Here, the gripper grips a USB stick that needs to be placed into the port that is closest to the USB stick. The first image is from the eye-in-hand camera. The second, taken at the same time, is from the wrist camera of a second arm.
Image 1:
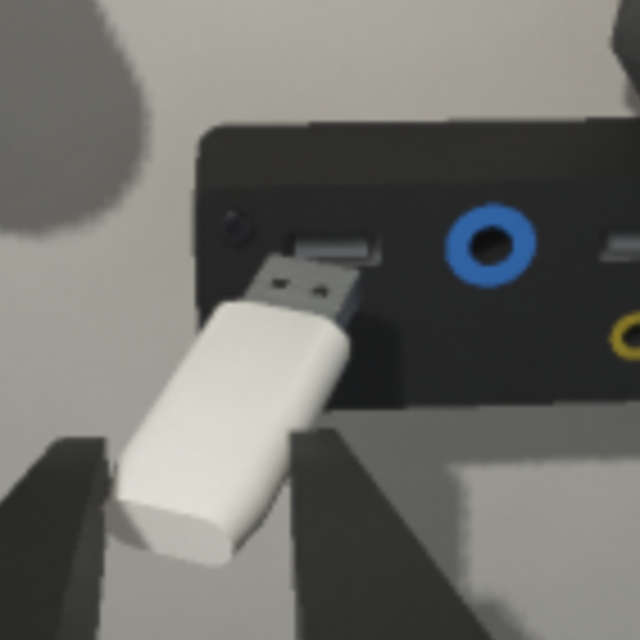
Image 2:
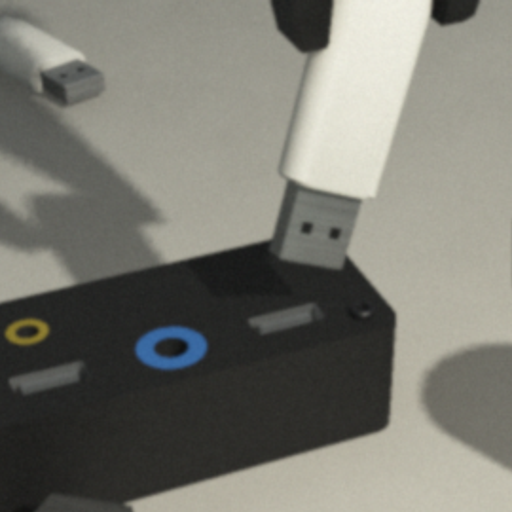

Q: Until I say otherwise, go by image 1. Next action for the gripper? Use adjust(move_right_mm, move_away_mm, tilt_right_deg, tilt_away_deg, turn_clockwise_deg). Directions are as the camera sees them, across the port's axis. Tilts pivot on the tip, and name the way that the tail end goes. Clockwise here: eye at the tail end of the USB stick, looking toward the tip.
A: adjust(2.3, 2.4, 23, -8, 0)

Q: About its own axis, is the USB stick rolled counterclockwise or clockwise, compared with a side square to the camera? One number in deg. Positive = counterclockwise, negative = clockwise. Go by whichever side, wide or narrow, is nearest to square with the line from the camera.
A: 25.4
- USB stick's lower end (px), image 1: (316, 275)
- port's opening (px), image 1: (331, 249)
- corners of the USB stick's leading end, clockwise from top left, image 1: (270, 252), (361, 269), (362, 298), (272, 281)
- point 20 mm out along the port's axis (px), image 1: (341, 323)
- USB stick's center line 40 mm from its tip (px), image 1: (187, 495)
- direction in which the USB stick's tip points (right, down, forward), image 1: [0.31, -0.56, 0.77]
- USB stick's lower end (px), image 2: (305, 261)
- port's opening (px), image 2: (286, 318)
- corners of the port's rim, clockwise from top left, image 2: (247, 319), (314, 302), (326, 317), (258, 335)
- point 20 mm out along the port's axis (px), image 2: (285, 209)
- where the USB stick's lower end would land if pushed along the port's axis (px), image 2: (305, 321)
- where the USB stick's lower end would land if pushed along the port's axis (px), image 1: (312, 235)

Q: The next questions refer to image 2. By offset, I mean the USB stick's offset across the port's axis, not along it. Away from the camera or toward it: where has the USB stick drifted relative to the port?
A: Toward it

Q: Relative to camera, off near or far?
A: Near

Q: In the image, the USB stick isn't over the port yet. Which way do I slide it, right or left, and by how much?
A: Left, 3.2 mm

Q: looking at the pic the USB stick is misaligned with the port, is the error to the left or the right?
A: to the right

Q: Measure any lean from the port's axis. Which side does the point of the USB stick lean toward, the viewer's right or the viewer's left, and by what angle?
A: The viewer's left, 16.5°

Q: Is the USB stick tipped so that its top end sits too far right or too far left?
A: right
